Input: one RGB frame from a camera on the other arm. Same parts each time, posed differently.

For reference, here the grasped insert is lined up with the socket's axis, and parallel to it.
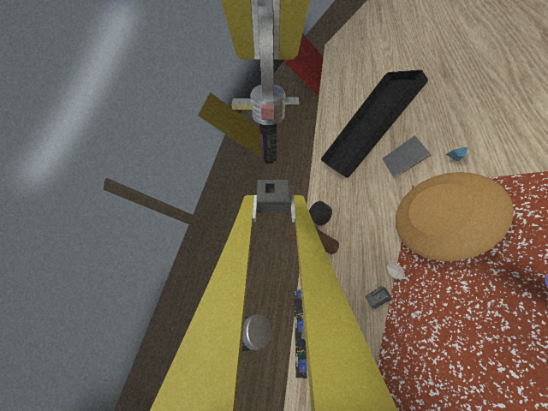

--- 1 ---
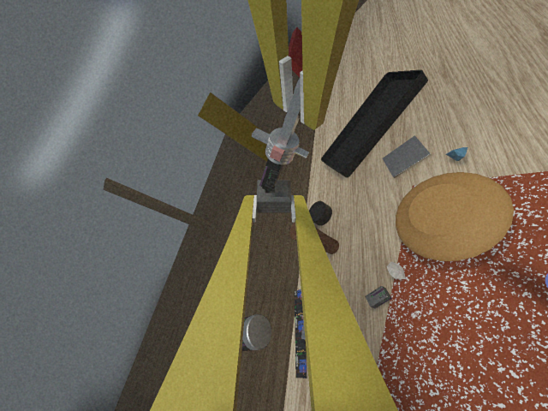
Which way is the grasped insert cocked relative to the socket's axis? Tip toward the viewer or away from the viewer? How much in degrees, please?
1° away
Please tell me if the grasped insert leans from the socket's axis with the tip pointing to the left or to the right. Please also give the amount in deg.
15° left
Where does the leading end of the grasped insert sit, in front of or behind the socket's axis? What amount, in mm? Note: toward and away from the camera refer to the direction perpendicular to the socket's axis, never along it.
5 mm in front
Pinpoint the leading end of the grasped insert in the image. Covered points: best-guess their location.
[267, 186]
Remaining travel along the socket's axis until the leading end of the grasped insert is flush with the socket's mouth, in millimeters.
7 mm
